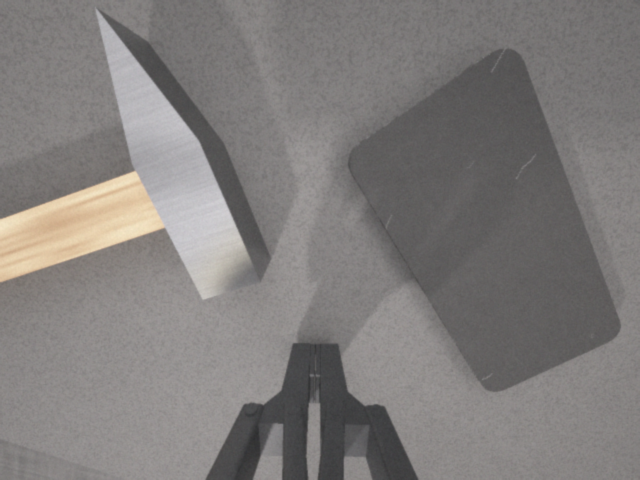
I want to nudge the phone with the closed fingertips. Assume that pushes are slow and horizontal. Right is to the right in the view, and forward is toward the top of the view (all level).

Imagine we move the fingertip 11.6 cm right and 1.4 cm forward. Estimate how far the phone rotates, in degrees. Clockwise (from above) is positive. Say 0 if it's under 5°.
-33

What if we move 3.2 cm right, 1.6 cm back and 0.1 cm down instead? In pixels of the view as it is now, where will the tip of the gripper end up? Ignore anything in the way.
(375, 379)

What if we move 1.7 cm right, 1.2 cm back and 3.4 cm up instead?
(357, 443)

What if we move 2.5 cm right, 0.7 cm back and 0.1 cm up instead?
(365, 368)

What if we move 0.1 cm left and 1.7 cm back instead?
(313, 383)
